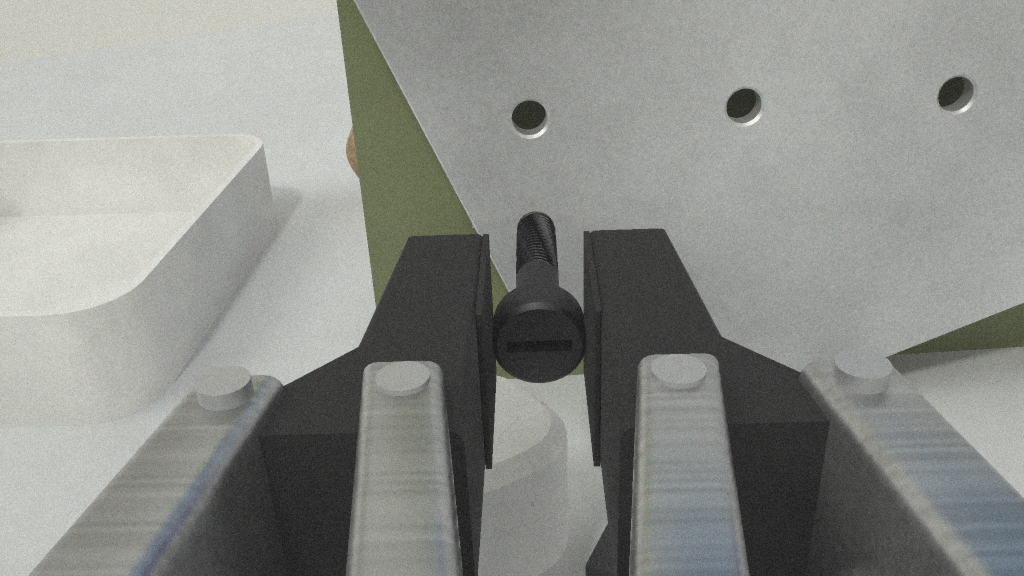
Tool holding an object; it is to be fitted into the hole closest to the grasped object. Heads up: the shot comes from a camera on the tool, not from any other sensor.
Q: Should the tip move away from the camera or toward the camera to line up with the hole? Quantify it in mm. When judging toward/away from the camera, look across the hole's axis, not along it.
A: toward, 4 mm

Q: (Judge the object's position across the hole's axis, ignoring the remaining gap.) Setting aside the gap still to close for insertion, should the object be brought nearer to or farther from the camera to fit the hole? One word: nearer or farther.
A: nearer

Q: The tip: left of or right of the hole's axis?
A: left
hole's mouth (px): (529, 118)
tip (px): (535, 228)
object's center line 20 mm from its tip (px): (537, 288)
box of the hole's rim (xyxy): [511, 101, 547, 136]
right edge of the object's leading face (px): (554, 225)
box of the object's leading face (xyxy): [517, 211, 554, 245]
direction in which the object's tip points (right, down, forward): [0.01, -0.47, 0.88]
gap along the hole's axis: 43 mm
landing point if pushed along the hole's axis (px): (520, 141)
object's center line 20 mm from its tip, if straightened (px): (546, 287)
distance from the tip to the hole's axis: 5 mm
